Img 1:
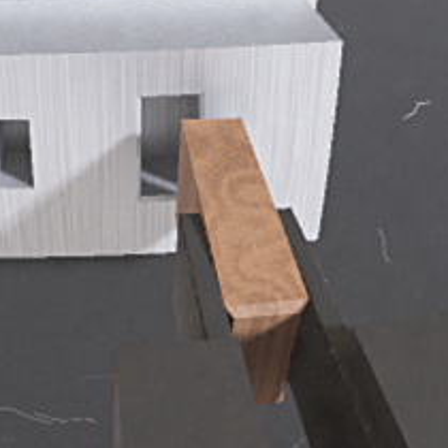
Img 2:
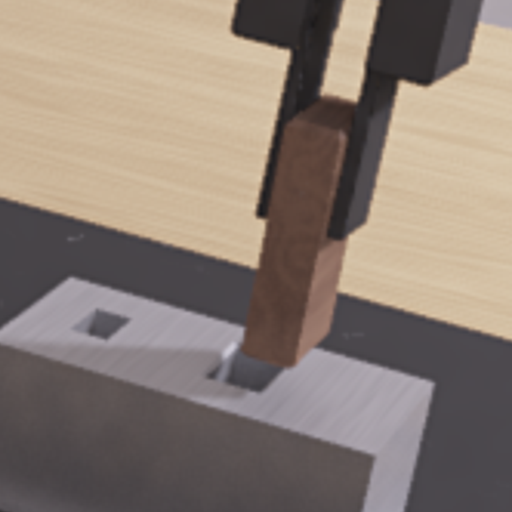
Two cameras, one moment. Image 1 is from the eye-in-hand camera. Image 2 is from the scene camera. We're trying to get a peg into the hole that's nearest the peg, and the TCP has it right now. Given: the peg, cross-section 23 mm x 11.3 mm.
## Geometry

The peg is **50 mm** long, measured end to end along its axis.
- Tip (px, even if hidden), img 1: (206, 166)
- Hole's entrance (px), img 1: (170, 150)
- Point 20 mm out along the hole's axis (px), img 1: (182, 207)
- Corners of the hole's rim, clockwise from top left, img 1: (141, 100), (200, 97), (196, 195), (141, 198)
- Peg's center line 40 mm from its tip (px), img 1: (245, 315)
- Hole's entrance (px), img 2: (247, 367)
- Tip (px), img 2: (283, 346)
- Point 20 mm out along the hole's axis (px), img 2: (267, 274)
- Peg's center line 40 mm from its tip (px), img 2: (322, 158)
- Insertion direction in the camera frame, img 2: [-0.17, 0.92, 0.36]
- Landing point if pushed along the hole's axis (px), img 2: (277, 376)
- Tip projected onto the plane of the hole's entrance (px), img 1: (201, 149)
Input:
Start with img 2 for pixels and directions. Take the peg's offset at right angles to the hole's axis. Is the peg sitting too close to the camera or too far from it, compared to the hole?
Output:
Too close
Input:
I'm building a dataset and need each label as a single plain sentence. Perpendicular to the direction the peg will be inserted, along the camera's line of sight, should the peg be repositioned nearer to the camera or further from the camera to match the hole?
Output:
It should be repositioned further from the camera.
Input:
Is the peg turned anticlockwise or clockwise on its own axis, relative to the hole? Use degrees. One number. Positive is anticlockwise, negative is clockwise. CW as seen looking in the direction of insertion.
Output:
-1
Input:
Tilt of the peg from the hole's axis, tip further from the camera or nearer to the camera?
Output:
Further
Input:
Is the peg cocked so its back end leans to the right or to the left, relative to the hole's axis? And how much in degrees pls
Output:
Left, 1°
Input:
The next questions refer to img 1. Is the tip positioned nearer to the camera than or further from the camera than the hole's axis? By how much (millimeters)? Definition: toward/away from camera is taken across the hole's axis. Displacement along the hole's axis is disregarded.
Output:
Further, 1.7 mm
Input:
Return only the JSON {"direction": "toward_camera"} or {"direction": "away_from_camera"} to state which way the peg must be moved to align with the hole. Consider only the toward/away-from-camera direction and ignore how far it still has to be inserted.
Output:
{"direction": "toward_camera"}
